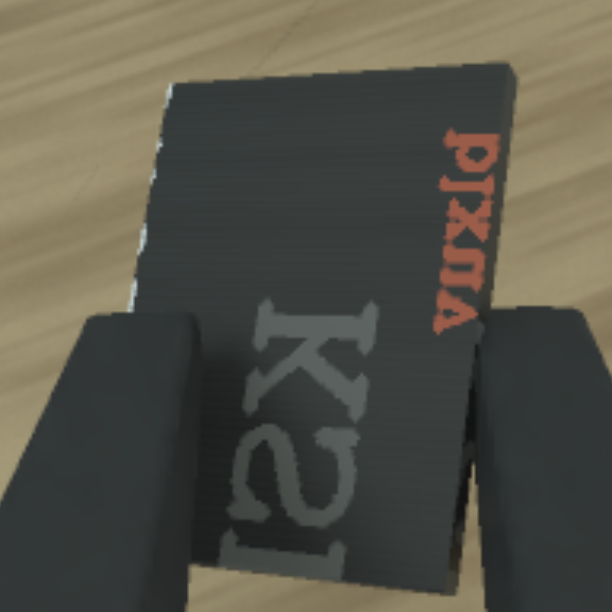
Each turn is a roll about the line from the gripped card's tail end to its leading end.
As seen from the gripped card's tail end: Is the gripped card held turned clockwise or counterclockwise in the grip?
Counterclockwise
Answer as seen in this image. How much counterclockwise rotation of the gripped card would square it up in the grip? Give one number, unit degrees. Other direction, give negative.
-22.7
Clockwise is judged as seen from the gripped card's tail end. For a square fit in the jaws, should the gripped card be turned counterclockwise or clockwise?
Clockwise
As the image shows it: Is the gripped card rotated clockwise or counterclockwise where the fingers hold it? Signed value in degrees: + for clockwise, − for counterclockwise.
-22.7
